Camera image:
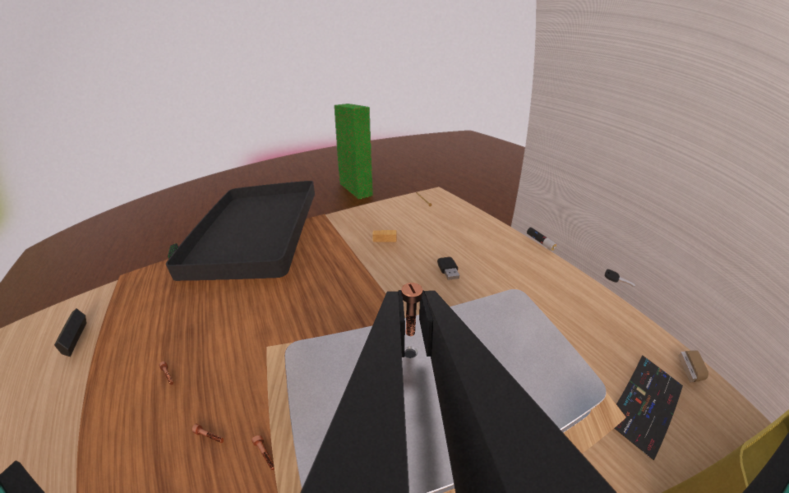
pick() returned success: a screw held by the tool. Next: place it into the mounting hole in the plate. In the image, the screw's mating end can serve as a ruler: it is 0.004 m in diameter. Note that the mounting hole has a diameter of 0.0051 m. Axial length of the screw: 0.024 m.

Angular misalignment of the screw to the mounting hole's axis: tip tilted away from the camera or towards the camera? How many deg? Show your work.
Tip at (410, 332)
20 mm back along its center line: (411, 297)
If it were straight, that would be at (412, 297)
The difference has a component of 0.1 px away from the camera
At about 1.87 px/mm, that's 0.1 / 1.87 = 0.1 mm
Its back end leans asin(0.1 / 20) = 0° that way
Answer: 0 degrees
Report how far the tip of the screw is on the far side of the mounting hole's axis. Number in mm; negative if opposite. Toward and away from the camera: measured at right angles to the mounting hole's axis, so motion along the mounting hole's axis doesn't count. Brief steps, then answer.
Tip at (410, 332), mounting hole at (410, 352)
Gap along the axis ≈ 9.0 mm
Pushed straight in, it lands at (409, 346)
Its miss has a component of 6.2 px away from the camera
Scale that way ≈ 1.84 px/mm
Offset = 6.2 / 1.84 = 3.4 mm
Answer: 3.4
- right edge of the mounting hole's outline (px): (416, 352)
